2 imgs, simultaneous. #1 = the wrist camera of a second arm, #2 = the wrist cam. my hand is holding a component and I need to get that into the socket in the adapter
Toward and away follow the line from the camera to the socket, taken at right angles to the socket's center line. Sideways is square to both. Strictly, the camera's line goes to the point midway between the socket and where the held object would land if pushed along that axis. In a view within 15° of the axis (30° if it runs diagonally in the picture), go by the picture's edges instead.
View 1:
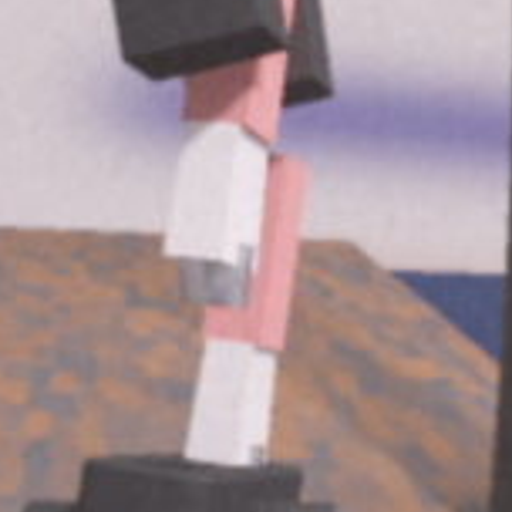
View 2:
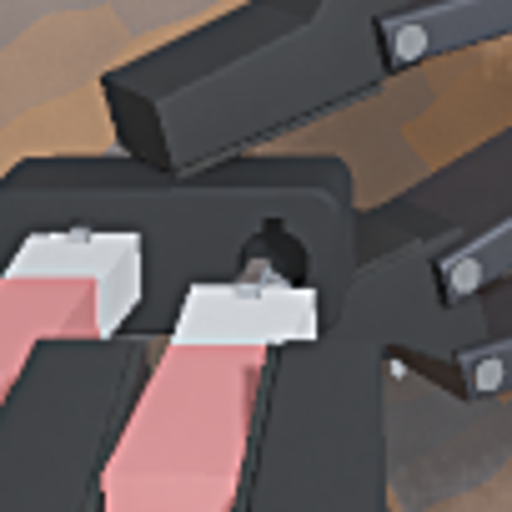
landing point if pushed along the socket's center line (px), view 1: [180, 468]
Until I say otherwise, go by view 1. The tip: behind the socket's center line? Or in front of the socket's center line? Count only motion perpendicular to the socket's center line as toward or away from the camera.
in front
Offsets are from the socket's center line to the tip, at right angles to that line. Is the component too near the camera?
Yes
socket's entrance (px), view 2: [273, 264]
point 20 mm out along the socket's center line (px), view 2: [248, 323]
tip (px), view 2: [261, 304]
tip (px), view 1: [205, 304]
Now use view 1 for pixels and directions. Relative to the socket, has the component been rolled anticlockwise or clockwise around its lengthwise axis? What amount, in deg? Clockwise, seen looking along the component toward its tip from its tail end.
clockwise, 1 degree
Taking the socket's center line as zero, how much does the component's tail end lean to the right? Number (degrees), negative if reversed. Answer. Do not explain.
-1
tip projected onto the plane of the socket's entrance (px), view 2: [286, 243]
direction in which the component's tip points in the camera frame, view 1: [-0.12, 0.99, -0.09]
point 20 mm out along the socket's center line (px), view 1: [190, 311]
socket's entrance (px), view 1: [166, 464]
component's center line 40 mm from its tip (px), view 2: [194, 469]
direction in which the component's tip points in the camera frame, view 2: [0.03, -0.19, 0.98]
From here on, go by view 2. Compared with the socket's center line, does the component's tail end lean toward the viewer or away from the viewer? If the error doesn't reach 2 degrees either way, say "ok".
ok
